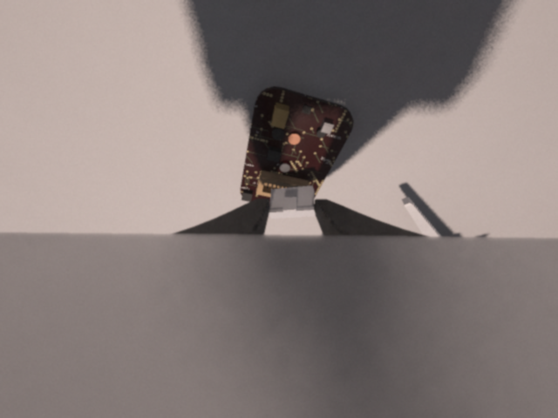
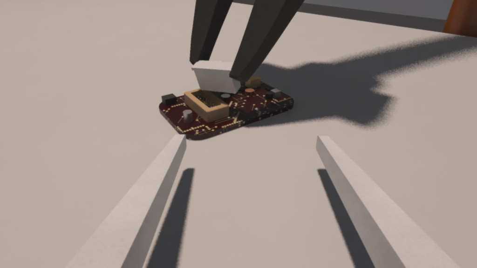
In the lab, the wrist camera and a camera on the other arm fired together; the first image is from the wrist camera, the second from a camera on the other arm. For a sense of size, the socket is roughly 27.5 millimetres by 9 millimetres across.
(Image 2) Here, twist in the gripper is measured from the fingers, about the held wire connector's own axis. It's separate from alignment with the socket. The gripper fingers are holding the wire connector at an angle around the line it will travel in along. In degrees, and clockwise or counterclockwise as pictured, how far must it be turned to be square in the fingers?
15 degrees, clockwise
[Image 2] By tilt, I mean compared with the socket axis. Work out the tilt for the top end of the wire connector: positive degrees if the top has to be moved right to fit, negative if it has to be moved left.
+12°
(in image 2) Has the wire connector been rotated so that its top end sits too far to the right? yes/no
no
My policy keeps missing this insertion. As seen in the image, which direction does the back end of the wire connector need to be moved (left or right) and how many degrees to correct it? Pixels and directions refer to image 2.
Right, 12 degrees
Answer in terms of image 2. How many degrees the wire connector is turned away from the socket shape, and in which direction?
30° counterclockwise
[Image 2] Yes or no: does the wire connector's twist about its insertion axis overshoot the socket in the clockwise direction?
No
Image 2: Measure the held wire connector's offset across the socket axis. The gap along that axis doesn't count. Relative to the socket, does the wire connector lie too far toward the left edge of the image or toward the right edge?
It lies too far toward the right edge.
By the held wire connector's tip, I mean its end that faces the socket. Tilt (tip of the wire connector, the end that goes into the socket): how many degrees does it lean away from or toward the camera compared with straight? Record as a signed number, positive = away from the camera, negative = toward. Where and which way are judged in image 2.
9°
